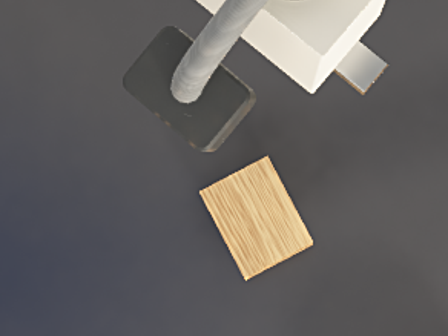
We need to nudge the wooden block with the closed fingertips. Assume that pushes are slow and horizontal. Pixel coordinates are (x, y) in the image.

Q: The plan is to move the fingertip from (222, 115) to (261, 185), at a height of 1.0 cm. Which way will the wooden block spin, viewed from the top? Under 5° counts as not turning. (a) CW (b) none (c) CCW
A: a
